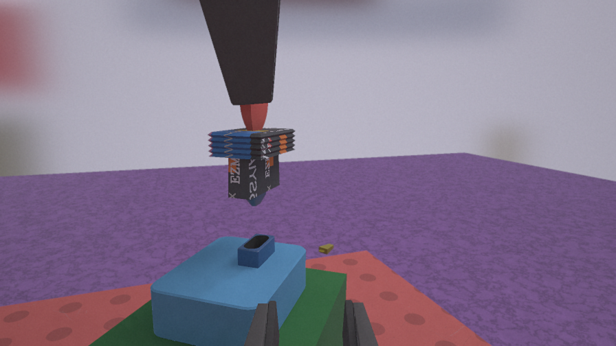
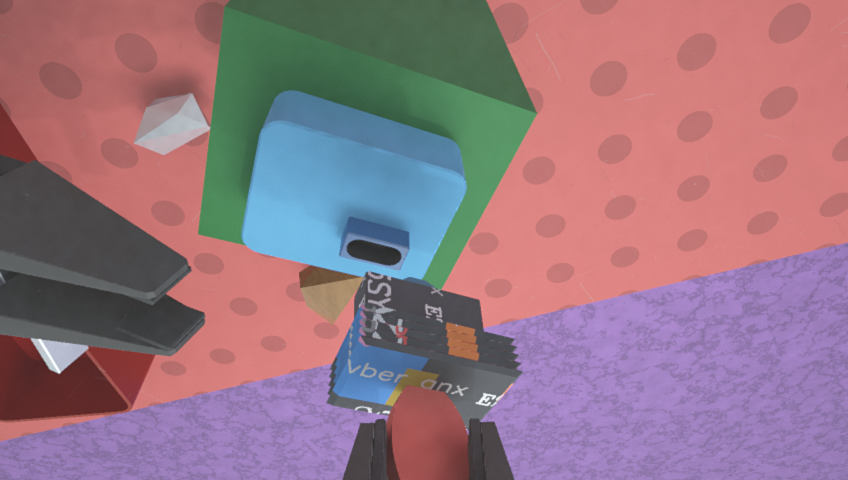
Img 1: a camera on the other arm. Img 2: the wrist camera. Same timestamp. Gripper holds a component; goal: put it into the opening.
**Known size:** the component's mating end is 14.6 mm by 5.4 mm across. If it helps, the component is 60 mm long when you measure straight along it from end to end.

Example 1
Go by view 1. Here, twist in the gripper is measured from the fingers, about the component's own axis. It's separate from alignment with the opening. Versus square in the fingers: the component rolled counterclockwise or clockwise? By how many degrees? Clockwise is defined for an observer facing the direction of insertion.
23 deg clockwise
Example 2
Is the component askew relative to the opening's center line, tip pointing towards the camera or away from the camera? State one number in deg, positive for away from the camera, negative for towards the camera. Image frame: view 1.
-1
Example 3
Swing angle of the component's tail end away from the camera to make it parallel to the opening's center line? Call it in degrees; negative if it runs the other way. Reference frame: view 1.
-1
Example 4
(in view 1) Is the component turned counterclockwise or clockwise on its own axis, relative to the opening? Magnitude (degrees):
2 deg clockwise
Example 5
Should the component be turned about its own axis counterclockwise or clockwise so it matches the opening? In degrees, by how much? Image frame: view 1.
2 deg counterclockwise
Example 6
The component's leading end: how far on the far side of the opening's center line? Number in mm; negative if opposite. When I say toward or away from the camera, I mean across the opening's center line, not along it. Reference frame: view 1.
12
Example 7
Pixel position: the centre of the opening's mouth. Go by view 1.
[256, 241]
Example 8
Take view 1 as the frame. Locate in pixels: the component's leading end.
[256, 204]
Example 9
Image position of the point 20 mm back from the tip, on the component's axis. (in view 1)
[255, 162]
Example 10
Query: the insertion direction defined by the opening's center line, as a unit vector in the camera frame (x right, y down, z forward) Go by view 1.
[-0.01, 0.98, 0.20]
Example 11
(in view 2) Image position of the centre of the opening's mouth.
[374, 252]
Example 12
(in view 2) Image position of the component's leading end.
[416, 281]
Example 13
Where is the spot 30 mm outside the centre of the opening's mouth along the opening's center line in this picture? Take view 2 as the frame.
[369, 332]
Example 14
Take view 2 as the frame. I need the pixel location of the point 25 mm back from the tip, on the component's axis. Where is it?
[421, 356]
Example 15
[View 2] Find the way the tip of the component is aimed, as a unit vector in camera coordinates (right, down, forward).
[-0.05, -0.64, 0.77]
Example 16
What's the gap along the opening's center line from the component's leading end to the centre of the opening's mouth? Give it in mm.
14 mm
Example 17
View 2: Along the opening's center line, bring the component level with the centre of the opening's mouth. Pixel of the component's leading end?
[415, 249]
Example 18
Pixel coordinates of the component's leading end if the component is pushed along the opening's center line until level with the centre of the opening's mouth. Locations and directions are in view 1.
[256, 231]
